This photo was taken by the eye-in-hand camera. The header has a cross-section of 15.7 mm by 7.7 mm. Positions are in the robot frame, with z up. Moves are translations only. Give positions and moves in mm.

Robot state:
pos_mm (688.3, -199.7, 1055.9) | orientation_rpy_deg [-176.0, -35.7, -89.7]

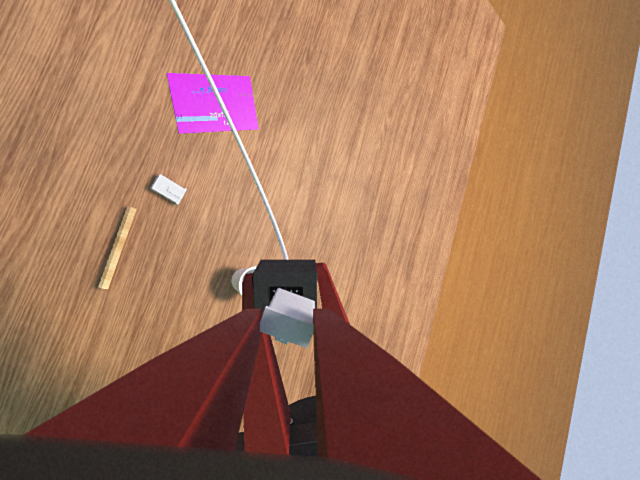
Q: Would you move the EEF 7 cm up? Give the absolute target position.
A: (688.3, -199.7, 1125.9)
